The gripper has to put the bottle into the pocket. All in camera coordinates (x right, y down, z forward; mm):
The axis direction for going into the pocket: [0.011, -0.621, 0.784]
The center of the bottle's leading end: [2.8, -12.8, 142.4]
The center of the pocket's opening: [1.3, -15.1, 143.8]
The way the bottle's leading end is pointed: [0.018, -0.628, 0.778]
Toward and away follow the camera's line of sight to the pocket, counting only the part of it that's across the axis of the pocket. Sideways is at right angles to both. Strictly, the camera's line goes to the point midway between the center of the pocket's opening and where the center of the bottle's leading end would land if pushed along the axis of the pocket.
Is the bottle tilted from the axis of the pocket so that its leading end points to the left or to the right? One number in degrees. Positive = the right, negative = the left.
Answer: 0

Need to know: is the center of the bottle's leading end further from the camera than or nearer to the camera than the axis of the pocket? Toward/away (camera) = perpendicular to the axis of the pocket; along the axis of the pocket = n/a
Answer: Further

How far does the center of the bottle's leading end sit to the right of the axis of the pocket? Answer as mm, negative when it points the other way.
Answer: 1.5
